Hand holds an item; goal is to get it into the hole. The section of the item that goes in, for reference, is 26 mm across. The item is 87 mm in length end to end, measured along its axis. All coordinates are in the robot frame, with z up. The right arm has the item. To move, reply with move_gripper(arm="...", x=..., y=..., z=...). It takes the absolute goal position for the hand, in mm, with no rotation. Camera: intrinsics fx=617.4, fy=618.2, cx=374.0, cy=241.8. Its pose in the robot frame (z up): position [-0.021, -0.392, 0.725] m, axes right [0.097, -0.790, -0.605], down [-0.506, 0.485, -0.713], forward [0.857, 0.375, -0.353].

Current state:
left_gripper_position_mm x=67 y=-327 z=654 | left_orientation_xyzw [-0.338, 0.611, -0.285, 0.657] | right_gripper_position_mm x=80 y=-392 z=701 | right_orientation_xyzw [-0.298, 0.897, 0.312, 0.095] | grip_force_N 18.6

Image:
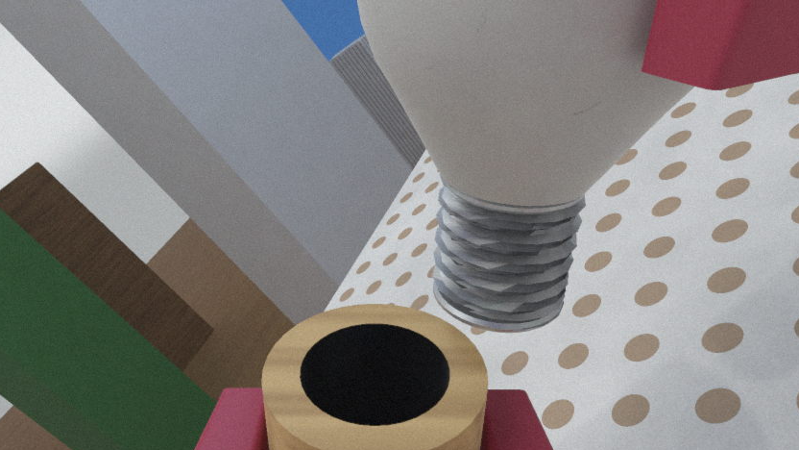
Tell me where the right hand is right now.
x=80 y=-392 z=701

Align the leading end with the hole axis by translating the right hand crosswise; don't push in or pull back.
move_gripper(arm="right", x=62, y=-375, z=715)

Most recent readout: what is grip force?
18.6 N
